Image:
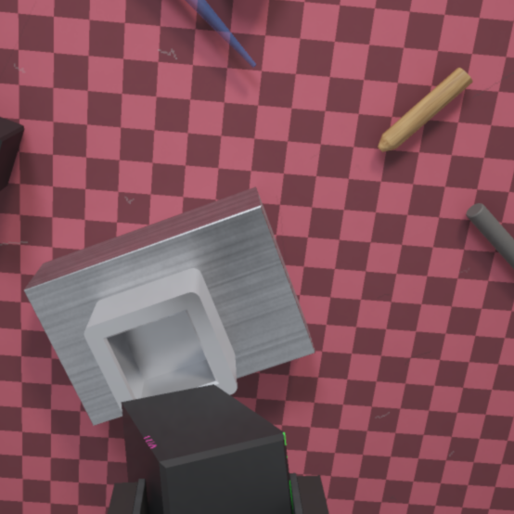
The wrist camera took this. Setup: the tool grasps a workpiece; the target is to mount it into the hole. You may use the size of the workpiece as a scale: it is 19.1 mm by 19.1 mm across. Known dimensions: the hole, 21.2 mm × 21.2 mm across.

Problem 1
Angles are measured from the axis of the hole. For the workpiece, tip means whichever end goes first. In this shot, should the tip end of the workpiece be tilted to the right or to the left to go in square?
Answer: It should be tilted to the right.

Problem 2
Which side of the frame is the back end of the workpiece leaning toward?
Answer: Right

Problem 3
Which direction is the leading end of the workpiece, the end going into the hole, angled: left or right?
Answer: left

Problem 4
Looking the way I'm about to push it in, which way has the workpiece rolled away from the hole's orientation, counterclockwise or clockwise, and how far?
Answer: Clockwise, 18°.

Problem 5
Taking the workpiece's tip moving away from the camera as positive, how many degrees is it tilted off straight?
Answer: 25°

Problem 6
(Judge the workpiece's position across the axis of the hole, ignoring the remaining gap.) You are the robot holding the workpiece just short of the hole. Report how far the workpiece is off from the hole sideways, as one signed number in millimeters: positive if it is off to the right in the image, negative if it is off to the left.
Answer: +4.7 mm

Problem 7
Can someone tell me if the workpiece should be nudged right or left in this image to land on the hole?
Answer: It should be nudged left.

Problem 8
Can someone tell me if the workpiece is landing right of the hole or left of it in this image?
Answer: It's landing right of it.

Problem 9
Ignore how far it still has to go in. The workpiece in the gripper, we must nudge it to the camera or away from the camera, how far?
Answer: Away from the camera, 2.5 mm.
